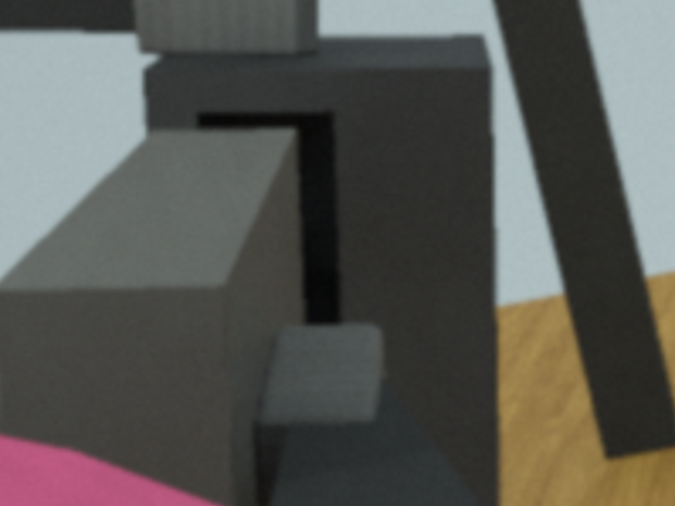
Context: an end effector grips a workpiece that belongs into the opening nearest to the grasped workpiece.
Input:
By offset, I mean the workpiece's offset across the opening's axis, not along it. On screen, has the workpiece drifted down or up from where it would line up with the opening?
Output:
Up

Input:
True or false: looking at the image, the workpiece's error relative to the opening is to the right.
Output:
False

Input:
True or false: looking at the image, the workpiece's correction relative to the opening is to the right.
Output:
True
